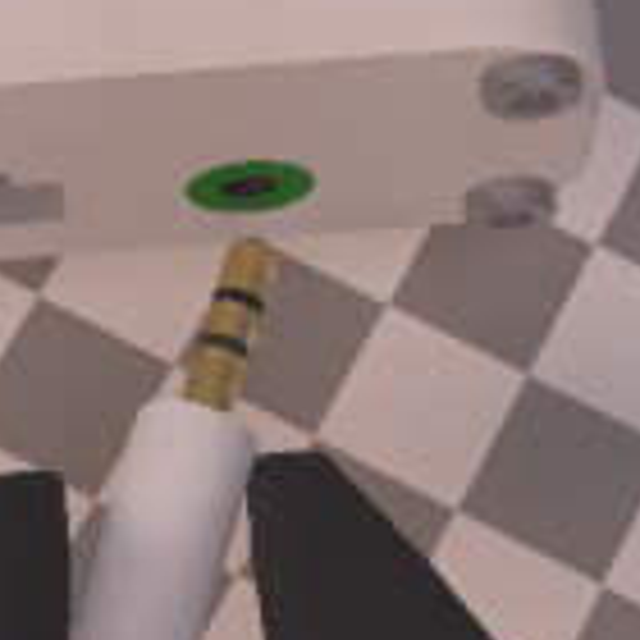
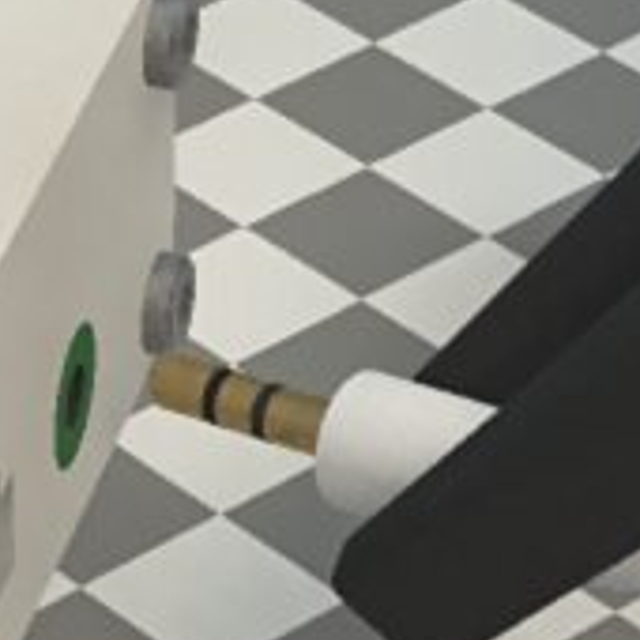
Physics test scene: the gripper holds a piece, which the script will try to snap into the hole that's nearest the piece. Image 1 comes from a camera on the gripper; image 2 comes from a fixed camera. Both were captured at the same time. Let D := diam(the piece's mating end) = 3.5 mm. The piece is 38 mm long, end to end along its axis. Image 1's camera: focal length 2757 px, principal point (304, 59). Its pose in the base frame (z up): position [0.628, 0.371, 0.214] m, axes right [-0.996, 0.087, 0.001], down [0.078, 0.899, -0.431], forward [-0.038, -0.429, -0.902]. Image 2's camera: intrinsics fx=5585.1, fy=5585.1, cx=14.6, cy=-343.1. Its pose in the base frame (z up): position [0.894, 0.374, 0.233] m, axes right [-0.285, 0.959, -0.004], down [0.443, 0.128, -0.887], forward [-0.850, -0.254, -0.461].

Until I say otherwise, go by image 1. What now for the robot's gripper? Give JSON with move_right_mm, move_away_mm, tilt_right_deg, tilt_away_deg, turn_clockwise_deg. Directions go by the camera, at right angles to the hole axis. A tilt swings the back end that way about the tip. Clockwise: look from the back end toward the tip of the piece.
{"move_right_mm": 0.0, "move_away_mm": 2.4, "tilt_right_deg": 20, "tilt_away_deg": 6, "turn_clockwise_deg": 0}
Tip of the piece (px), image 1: (255, 246)
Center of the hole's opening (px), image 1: (250, 186)
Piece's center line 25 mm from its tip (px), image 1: (150, 584)
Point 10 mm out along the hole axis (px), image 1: (261, 321)
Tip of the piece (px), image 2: (161, 377)
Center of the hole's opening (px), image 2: (74, 395)
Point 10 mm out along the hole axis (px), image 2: (234, 422)
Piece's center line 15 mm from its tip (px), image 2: (368, 443)
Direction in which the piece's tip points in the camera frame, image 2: [-0.80, -0.18, 0.57]
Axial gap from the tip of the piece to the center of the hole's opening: 0.54 cm
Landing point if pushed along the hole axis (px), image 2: (74, 363)
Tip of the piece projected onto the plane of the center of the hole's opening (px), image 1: (249, 173)
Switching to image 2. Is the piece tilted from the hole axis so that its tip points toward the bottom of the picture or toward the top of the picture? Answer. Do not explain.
Up
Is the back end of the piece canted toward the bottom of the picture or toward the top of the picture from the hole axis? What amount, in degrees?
Down, 7°
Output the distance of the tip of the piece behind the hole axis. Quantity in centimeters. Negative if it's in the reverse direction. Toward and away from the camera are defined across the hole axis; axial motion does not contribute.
-0.14
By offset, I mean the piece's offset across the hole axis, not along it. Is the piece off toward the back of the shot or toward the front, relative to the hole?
Toward the front
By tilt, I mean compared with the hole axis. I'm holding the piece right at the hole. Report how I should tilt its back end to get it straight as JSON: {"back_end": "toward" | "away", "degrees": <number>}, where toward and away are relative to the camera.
{"back_end": "away", "degrees": 20}
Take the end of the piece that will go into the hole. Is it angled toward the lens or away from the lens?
Away from the lens
